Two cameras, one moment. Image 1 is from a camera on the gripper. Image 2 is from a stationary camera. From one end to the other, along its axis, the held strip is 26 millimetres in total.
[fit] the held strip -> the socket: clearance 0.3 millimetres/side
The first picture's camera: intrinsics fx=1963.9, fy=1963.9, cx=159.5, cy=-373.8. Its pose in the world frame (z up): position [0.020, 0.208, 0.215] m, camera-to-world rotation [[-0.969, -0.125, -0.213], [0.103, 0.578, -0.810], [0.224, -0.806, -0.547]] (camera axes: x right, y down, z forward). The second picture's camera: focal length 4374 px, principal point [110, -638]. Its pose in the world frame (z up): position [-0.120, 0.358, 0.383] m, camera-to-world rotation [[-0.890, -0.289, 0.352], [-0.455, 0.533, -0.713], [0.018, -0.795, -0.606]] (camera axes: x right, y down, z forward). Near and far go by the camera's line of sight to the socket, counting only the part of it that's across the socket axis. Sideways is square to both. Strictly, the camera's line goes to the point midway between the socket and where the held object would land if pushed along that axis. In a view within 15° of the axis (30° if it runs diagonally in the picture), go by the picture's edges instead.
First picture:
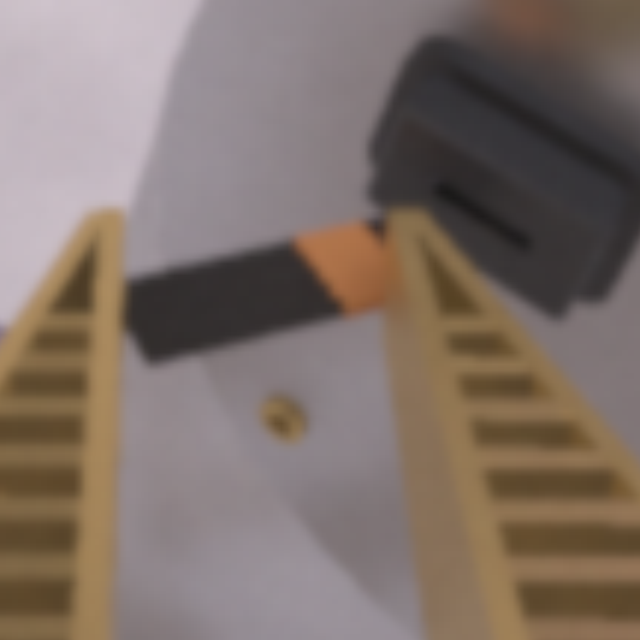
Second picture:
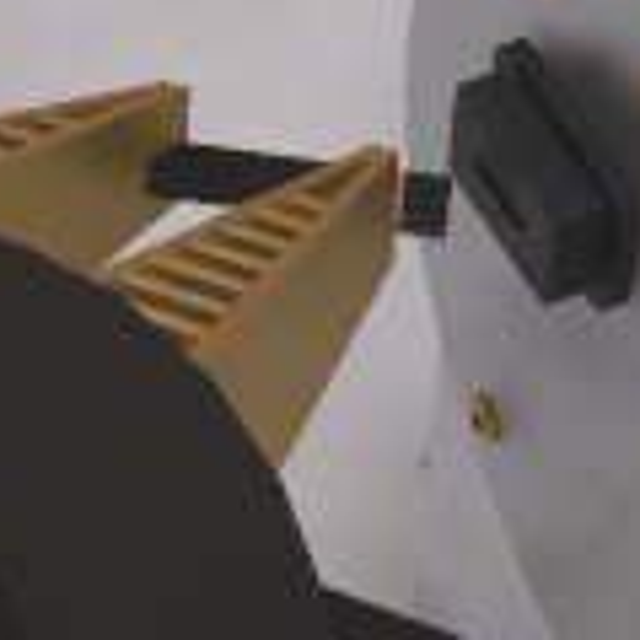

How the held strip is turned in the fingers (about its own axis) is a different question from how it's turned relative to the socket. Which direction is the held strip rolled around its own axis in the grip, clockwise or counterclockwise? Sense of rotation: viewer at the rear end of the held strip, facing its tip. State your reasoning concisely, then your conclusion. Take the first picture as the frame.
Across its tip, its midline runs from [403, 216] to [461, 283]
Square in the fingers, that would run from [401, 230] to [463, 269]
So it's rolled about 17° clockwise
=> Clockwise

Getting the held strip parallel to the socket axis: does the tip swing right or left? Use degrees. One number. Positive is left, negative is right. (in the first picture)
33

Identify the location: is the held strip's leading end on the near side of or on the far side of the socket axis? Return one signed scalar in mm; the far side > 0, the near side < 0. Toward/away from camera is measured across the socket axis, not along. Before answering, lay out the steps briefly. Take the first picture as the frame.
The first picture: tip at [431, 249], socket at [479, 218]
The second picture: tip at [449, 207], socket at [497, 195]
Let g be the gap along the axis, d the offset away from the first picture's camera, and s the offset to the right in the first picture
s ≈ -1.6 mm
In the first picture it looks 3.9 mm out along the axis: 0.72 g + 0.7 d + 0.01 s = 3.9
In the second picture it looks 4.2 mm out along the axis: 0.93 g + 0.31 d - 0.2 s = 4.2
Solving: g = 3.5 mm, d = 2.0 mm
=> 2.0

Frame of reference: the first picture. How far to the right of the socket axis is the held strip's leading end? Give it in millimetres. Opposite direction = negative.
-1.6

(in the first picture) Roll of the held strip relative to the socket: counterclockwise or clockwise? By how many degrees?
Counterclockwise, 12°

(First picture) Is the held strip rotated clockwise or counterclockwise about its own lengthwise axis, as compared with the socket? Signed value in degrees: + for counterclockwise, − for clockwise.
12
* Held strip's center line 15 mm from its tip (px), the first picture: [257, 292]
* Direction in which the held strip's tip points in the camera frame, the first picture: [0.88, -0.05, 0.48]
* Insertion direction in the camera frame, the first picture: [0.52, -0.38, 0.77]
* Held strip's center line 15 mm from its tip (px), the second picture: [272, 183]
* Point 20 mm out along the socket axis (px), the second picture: [284, 270]
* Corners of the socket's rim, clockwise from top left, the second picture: [475, 155], [522, 222], [520, 235], [473, 168]
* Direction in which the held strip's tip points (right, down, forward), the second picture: [0.99, 0.12, -0.09]
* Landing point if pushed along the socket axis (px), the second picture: [485, 195]
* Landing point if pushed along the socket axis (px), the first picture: [451, 220]

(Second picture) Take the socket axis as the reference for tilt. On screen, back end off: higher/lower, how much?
Higher, 27°

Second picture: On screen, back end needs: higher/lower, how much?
Lower, 27°
